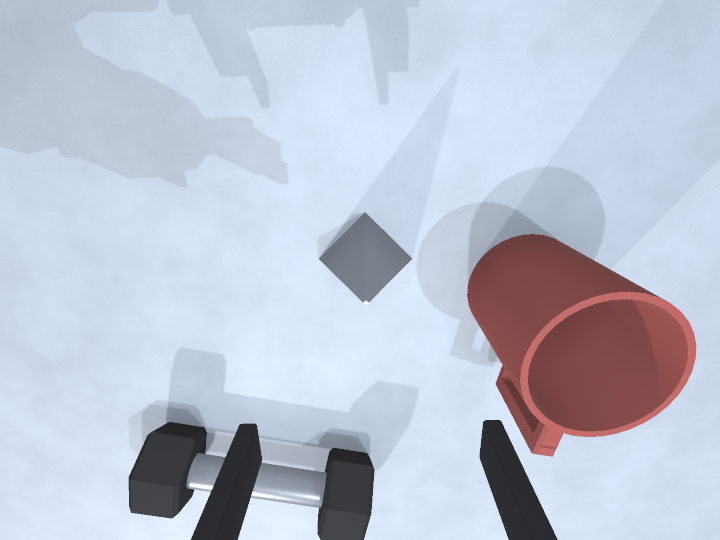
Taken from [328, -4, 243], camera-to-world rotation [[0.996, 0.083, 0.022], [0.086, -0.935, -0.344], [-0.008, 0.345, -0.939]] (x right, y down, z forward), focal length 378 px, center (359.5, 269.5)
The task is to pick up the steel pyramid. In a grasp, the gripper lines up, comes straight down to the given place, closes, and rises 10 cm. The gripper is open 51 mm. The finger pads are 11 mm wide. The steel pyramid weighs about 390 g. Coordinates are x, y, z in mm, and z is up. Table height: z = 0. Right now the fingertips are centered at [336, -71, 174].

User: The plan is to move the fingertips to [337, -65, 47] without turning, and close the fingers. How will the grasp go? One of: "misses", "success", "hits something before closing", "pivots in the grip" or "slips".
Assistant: misses

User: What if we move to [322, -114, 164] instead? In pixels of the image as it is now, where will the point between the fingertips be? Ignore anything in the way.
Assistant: [311, 520]

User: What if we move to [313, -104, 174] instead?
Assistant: [273, 528]
